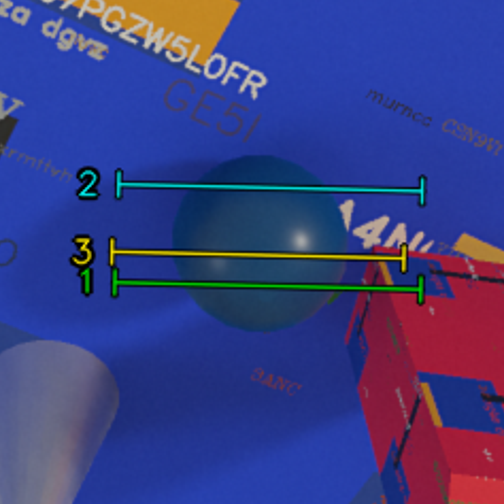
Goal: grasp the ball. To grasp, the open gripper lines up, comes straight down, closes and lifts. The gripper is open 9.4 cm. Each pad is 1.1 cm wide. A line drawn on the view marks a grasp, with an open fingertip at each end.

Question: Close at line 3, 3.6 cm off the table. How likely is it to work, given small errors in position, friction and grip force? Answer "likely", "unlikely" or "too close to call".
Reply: likely
